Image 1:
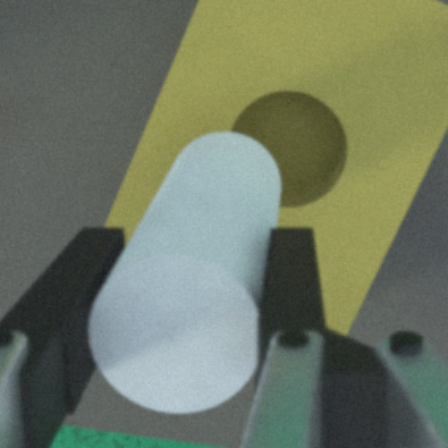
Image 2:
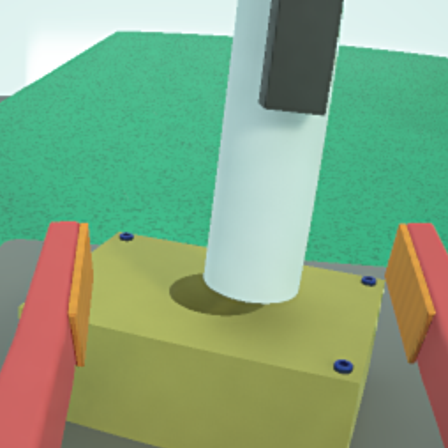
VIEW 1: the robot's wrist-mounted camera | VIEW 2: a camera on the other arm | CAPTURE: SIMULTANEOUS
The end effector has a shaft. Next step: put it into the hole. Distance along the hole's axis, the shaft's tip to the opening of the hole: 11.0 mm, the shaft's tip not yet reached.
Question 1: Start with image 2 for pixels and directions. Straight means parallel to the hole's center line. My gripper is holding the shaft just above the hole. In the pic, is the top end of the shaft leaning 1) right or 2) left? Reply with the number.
1

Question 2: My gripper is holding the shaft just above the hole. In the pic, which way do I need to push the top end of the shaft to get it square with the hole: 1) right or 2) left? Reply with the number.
2

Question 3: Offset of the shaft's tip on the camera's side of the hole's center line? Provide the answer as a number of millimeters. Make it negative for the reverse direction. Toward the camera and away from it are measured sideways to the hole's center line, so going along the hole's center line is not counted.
14.1
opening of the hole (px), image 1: (287, 150)
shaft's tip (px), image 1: (225, 185)
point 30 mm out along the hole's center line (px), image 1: (284, 175)
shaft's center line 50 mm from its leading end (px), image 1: (201, 258)
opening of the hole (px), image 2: (218, 293)
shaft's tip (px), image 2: (251, 282)
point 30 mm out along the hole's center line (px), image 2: (225, 203)
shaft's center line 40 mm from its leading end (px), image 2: (271, 149)
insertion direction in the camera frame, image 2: [-0.05, 0.92, 0.39]
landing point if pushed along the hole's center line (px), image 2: (247, 315)
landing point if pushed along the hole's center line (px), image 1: (229, 175)

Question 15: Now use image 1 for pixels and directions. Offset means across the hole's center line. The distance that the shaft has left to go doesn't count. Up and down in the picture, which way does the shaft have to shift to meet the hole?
Up
